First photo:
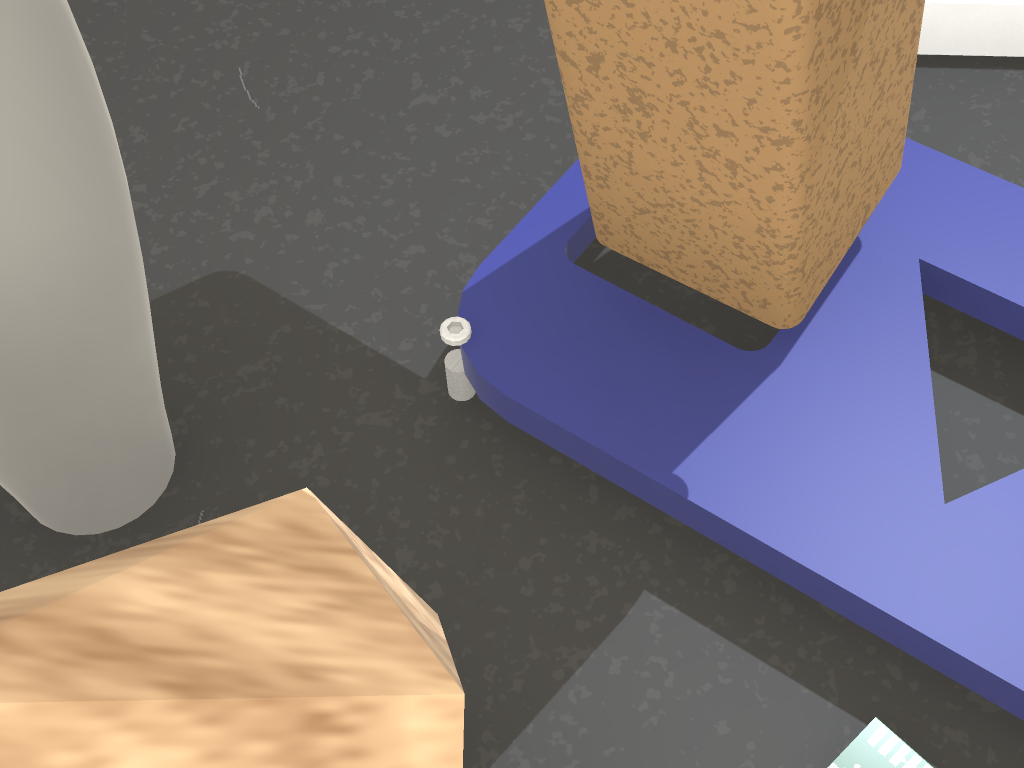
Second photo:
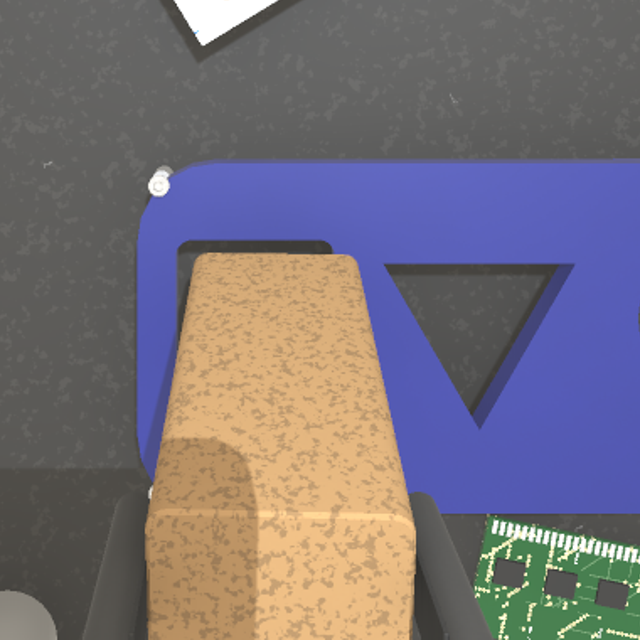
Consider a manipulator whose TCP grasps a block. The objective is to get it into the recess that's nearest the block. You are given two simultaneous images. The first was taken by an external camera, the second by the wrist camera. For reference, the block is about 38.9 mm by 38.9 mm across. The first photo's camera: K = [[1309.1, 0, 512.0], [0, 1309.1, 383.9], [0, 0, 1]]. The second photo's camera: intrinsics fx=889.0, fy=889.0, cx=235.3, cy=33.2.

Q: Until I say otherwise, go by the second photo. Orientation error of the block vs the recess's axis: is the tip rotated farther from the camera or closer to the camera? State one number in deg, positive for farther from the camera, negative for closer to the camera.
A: -11

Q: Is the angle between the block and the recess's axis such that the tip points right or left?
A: Right
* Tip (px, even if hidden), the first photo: (746, 199)
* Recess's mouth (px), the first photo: (714, 230)
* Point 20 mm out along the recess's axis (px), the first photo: (725, 149)
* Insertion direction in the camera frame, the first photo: [0.03, 0.57, 0.82]
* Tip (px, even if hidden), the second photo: (275, 328)
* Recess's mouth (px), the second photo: (255, 319)
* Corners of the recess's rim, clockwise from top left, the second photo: (175, 239), (334, 239), (334, 398), (175, 398)
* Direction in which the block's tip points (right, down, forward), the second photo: [0.04, -0.20, 0.98]
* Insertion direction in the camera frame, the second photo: [0.00, 0.00, 1.00]
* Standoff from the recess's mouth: 9.8 mm
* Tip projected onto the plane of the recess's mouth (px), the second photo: (273, 315)
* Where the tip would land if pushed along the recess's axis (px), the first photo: (740, 238)

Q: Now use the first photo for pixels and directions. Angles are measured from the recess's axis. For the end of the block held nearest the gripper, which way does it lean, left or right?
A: left

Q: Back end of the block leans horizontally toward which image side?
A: Left
